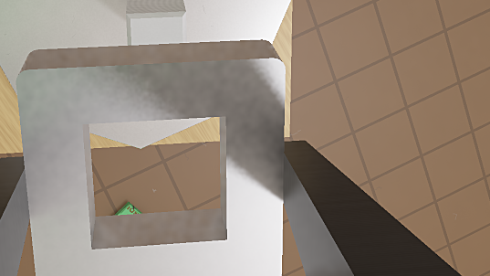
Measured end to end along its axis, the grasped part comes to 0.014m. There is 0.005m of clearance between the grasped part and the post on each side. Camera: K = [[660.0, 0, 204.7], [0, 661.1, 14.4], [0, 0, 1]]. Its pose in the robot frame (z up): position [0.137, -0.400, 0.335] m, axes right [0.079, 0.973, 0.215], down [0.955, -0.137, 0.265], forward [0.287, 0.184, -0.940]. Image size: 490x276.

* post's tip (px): [157, 42]
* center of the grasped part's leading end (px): [156, 156]
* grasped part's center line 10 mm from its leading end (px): [157, 175]
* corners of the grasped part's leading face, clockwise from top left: [25, 49], [273, 38], [271, 249], [46, 265]
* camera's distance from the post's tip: 25.2 cm
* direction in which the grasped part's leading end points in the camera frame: [-0.09, -0.27, 0.96]
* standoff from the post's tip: 86.2 mm
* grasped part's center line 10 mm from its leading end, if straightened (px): [157, 175]
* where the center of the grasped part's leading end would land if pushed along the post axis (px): [151, 47]

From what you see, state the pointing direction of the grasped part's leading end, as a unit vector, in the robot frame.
[0.01, 0.12, -0.99]

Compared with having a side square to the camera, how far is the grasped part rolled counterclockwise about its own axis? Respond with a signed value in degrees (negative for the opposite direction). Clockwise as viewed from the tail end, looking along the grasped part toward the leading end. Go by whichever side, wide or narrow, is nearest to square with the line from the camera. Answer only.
0

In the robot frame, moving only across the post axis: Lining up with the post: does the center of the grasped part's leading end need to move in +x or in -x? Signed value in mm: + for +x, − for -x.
-1.9

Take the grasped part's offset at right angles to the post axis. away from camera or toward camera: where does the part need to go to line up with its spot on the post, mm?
toward camera, 2.0 mm

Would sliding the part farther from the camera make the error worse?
Yes

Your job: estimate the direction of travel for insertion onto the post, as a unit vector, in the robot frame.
[0.01, 0.12, -0.99]
